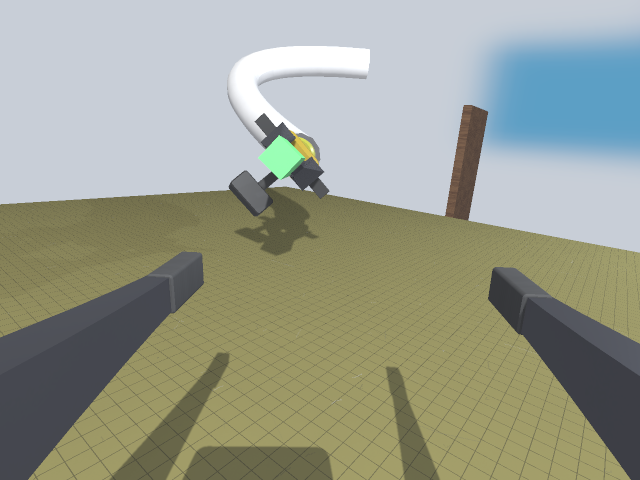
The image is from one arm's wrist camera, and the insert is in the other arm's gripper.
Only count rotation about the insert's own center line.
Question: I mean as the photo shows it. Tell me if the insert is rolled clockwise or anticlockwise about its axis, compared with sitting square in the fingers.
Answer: Anticlockwise
